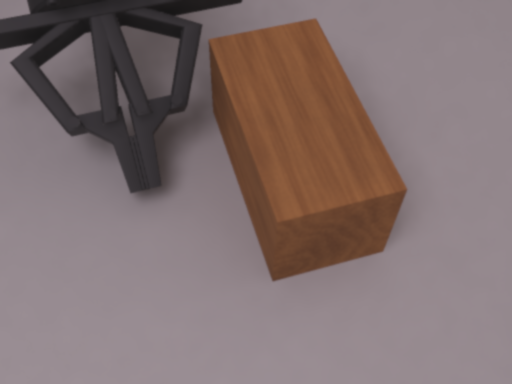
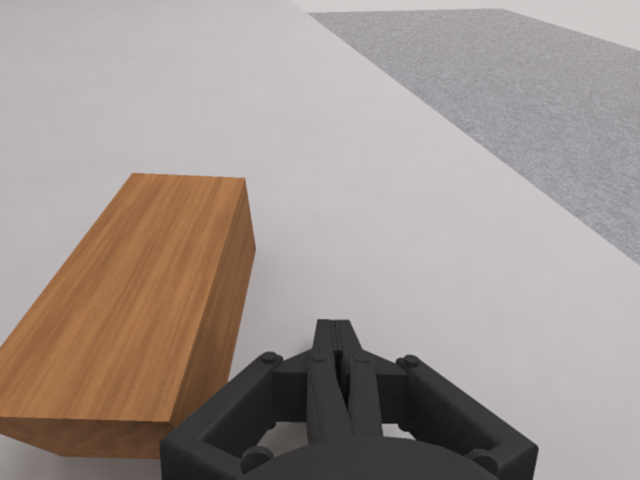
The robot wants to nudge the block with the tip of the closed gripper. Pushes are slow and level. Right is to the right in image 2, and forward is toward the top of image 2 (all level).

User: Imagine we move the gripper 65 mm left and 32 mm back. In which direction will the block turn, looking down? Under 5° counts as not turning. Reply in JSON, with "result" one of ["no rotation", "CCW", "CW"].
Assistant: {"result": "CW"}

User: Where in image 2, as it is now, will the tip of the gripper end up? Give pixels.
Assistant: (142, 422)

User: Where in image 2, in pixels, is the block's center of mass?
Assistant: (166, 297)
